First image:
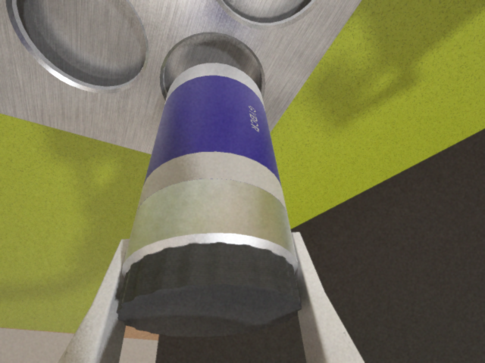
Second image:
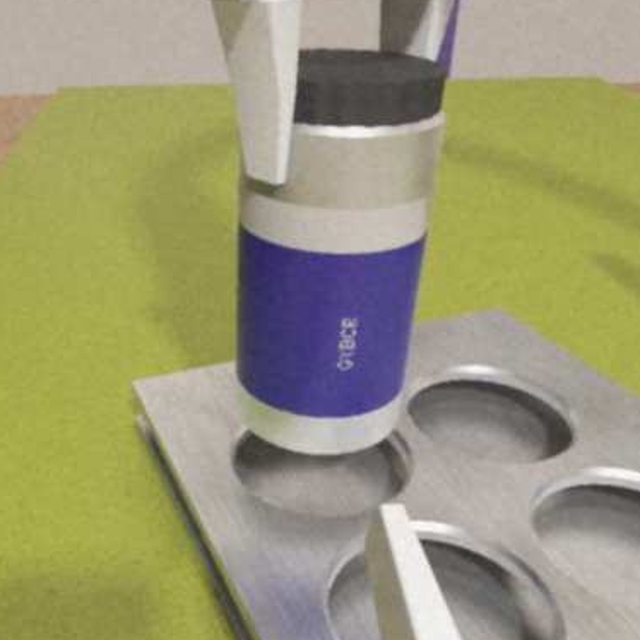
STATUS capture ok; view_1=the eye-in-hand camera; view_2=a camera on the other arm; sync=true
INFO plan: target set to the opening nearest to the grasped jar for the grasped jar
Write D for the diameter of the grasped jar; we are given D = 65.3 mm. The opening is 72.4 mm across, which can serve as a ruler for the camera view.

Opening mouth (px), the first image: (213, 88)
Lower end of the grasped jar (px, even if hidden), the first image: (215, 109)
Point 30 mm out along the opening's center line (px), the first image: (213, 112)
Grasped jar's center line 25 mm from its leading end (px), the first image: (215, 131)
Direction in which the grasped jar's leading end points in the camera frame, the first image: [-0.06, -0.74, 0.67]
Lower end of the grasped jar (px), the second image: (315, 406)
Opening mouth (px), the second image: (320, 452)
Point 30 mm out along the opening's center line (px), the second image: (324, 392)
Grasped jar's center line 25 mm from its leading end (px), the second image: (320, 353)
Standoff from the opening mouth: 22.6 mm
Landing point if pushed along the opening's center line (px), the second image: (313, 451)
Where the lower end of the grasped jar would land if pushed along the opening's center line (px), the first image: (215, 92)

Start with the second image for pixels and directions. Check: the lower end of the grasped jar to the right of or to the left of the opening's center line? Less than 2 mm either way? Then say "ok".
Left

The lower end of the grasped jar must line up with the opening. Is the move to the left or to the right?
Right

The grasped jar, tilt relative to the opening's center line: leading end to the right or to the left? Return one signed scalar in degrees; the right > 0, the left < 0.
-1

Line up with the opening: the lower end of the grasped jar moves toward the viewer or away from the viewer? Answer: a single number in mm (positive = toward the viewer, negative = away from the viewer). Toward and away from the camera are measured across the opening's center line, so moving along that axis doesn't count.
0.6

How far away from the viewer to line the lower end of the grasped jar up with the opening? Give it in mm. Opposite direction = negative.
-0.6
